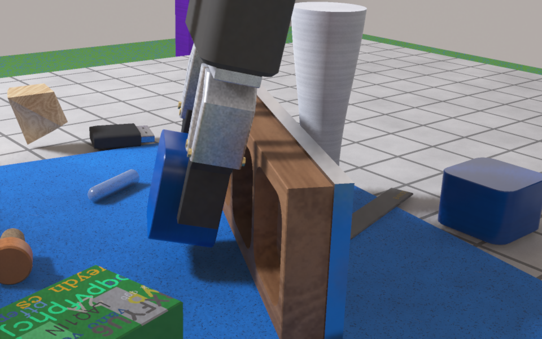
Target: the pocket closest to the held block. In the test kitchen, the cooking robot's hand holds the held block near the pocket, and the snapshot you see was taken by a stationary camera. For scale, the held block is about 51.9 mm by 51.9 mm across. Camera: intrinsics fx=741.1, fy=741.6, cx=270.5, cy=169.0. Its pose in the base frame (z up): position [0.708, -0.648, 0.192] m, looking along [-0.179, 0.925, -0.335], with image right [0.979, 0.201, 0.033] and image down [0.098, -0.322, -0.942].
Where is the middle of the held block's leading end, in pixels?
(217, 192)
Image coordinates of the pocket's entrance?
(241, 188)
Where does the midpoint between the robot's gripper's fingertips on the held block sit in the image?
(193, 201)
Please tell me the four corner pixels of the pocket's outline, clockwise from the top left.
(233, 125), (253, 156), (250, 256), (231, 215)
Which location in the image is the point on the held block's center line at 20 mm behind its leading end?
(182, 186)
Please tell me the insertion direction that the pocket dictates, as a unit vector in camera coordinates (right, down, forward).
[0.97, -0.05, 0.23]
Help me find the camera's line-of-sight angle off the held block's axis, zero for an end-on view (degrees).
80.5
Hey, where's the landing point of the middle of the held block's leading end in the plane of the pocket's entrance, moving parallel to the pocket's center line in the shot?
(241, 191)
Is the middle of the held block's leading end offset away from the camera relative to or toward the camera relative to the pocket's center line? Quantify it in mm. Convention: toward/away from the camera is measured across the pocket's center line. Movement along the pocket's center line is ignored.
Unclear from this view: probably between 7.0 mm toward and 6.0 mm away. I'd look again from closer, or from another side.
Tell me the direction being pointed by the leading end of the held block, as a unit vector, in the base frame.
[0.91, 0.35, -0.20]
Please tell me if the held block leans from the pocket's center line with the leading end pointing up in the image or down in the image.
down
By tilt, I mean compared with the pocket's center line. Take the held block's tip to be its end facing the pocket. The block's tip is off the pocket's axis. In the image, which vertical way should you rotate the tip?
Up
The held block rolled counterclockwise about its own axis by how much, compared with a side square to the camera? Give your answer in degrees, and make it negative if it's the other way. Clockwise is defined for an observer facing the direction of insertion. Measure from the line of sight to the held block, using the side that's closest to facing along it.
-19.8
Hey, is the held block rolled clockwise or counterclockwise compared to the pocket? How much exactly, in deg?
0.0 degrees
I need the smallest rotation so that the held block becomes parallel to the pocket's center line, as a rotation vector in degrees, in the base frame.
[5, -10, 4]
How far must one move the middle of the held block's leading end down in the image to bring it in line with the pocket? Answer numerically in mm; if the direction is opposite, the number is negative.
-1.4
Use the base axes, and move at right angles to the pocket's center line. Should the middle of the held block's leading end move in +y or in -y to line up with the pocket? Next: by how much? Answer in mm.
0.1 mm -y
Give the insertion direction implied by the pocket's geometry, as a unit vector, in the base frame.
[0.91, 0.42, 0.00]
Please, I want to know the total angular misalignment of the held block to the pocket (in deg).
11.8
